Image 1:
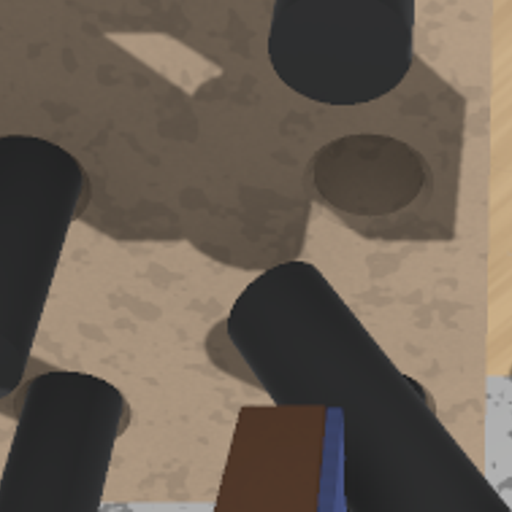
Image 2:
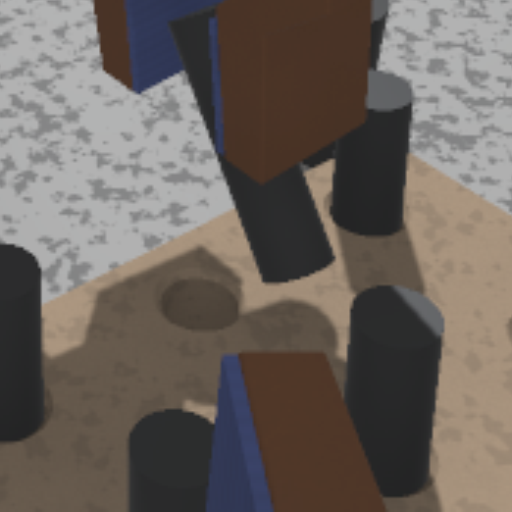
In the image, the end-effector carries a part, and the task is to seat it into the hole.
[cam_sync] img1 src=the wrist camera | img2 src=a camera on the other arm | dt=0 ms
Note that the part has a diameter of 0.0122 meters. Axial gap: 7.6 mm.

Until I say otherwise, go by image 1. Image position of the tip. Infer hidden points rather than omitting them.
[275, 305]
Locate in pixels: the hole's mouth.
[368, 183]
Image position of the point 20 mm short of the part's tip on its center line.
[370, 431]
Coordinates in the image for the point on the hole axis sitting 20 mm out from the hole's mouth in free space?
[359, 322]
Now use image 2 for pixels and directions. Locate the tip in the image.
[298, 269]
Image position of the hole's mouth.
[199, 298]
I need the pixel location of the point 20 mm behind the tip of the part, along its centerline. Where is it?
[253, 147]
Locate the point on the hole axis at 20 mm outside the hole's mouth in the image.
[202, 197]
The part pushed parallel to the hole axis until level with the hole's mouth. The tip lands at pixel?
[296, 307]
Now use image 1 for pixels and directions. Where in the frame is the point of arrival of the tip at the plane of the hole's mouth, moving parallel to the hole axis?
[282, 255]
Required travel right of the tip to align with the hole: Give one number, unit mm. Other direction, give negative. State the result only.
9.0
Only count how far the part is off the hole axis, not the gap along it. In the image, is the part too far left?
Yes
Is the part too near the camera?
No
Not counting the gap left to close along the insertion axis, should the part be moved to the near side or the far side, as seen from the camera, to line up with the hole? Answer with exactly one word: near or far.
near
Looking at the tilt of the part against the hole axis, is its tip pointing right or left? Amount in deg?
34 degrees left
